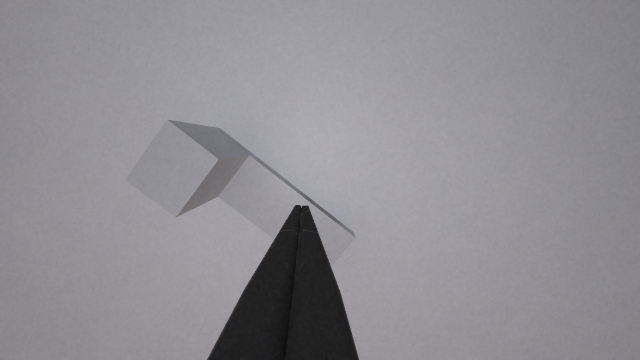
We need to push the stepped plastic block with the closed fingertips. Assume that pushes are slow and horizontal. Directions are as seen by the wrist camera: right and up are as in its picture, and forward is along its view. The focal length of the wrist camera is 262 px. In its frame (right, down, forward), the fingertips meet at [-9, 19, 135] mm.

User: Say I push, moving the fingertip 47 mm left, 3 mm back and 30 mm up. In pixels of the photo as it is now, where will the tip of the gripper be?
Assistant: [208, 157]

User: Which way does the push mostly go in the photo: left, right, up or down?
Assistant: left

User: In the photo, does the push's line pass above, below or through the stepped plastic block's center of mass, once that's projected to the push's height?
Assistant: Above it

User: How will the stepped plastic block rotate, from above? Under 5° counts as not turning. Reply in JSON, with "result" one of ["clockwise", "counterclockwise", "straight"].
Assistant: {"result": "counterclockwise"}

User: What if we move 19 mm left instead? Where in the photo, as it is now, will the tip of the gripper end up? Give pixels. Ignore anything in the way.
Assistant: [265, 216]

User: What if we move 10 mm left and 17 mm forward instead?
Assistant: [286, 212]

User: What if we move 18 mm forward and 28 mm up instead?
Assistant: [304, 164]

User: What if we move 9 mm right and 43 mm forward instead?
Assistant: [319, 207]
